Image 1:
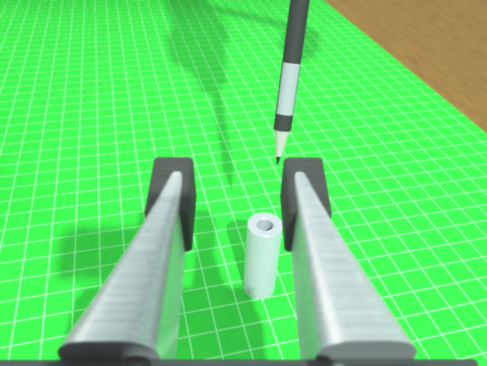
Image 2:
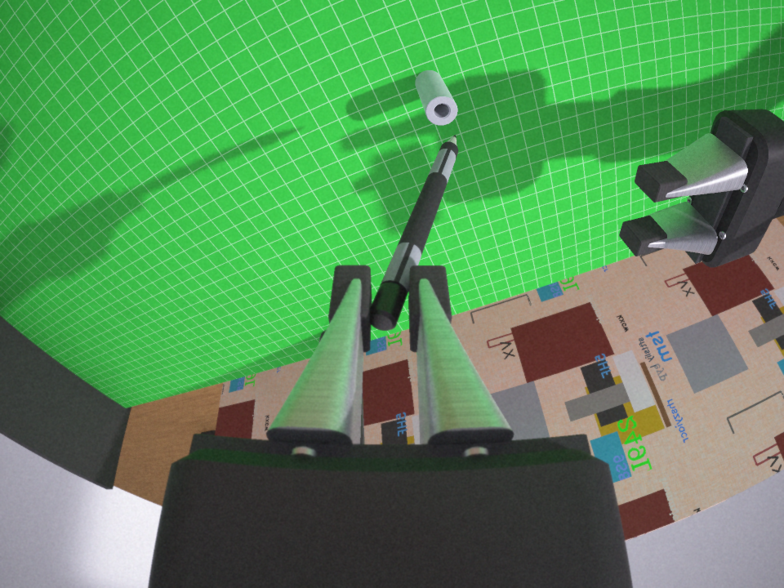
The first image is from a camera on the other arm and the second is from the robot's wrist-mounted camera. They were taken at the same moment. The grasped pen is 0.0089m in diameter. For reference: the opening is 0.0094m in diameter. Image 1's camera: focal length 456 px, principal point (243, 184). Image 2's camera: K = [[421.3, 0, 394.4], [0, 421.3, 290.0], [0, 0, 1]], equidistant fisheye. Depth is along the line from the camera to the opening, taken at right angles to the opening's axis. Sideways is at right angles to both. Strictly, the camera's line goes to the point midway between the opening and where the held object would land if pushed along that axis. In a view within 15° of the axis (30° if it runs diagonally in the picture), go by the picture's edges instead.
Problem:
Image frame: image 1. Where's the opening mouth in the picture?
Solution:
(264, 223)
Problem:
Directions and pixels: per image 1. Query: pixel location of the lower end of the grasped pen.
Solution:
(277, 164)
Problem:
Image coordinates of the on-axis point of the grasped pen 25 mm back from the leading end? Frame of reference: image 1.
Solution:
(284, 116)
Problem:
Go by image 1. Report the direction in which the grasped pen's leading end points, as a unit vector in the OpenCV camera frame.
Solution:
[-0.11, 0.94, 0.32]
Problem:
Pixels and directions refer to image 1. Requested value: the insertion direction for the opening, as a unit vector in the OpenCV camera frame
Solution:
[-0.04, 0.78, 0.62]
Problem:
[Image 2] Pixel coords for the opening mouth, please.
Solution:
(441, 111)
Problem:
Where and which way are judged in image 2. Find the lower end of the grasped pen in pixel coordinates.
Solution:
(455, 135)
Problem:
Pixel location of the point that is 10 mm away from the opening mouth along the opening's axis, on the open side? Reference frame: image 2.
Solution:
(444, 117)
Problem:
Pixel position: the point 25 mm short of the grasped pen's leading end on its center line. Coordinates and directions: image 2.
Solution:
(447, 155)
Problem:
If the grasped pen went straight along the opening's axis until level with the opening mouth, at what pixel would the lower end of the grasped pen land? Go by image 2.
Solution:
(441, 106)
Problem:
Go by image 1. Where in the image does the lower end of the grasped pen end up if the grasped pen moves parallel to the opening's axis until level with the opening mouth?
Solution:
(270, 224)
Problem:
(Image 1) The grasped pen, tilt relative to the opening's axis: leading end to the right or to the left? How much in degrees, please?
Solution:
Left, 2 degrees
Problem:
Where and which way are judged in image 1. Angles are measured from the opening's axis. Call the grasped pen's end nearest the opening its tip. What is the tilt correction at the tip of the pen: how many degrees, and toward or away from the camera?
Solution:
20° away from the camera
